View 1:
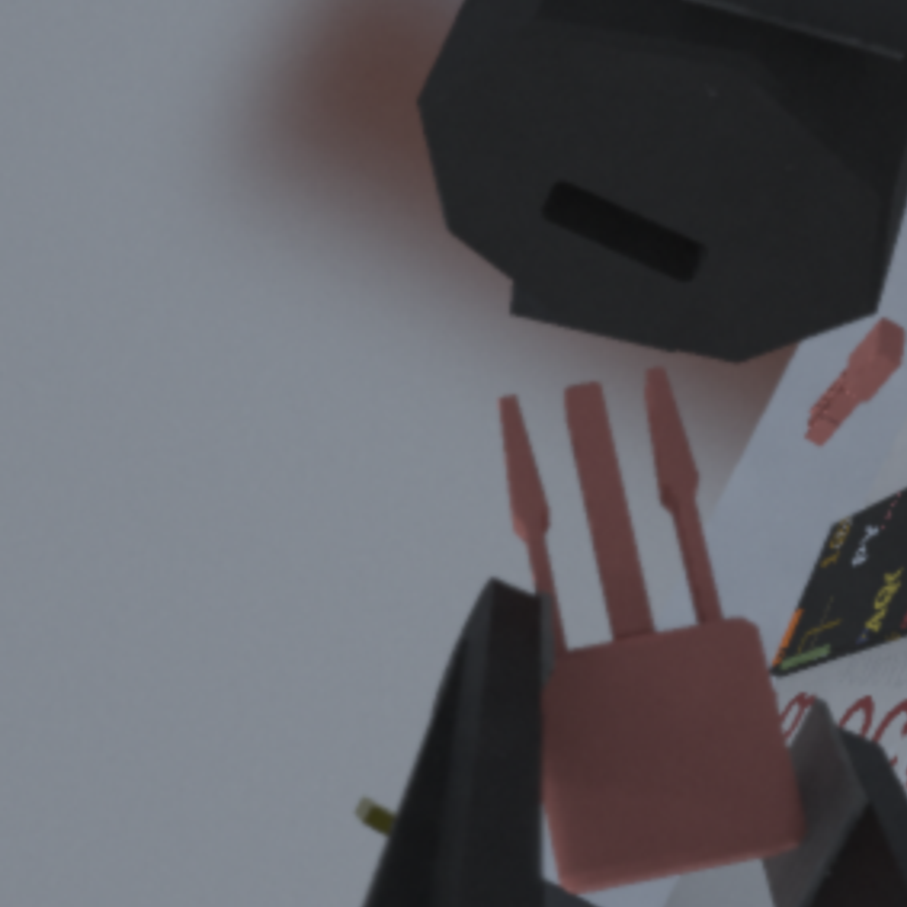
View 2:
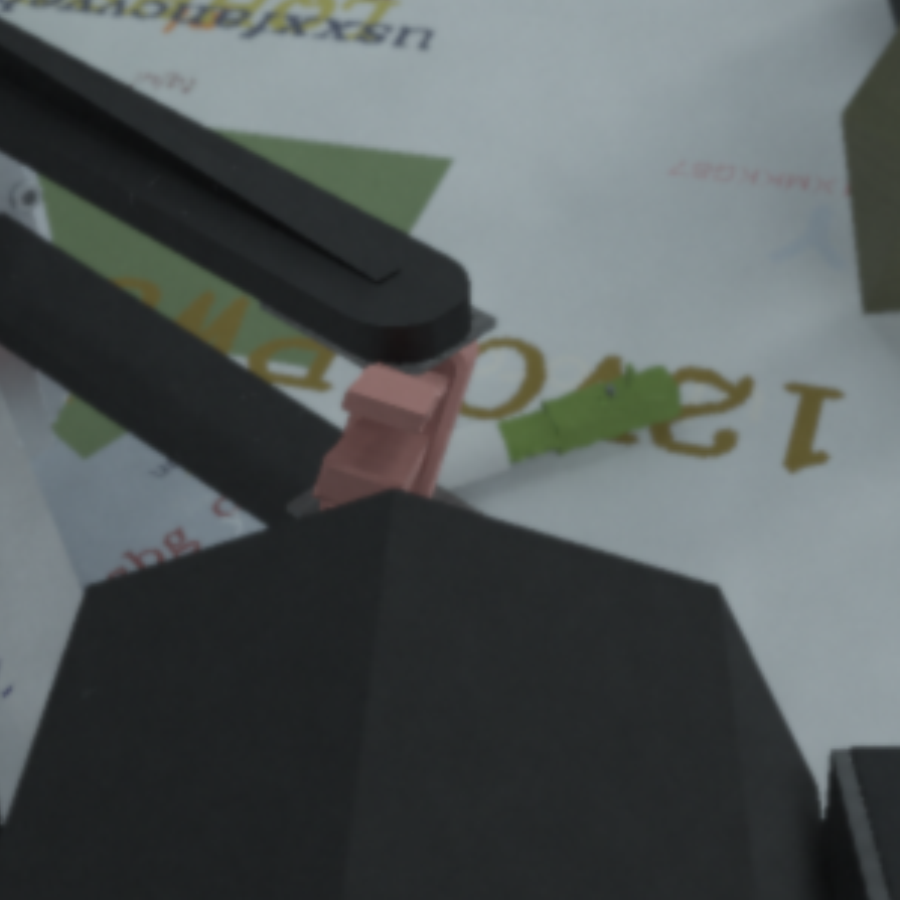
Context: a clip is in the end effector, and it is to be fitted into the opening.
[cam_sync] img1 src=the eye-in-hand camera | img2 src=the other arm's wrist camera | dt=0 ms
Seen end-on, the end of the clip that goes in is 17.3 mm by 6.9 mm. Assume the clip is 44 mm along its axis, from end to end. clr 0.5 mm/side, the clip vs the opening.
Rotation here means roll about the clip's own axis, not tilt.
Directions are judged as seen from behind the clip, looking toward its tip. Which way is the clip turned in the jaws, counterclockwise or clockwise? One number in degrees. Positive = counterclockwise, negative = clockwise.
18

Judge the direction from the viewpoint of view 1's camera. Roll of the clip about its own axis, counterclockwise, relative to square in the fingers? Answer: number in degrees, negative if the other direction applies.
18

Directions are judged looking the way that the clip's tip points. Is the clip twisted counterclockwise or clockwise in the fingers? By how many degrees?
Counterclockwise, 18°

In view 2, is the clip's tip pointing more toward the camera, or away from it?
Toward
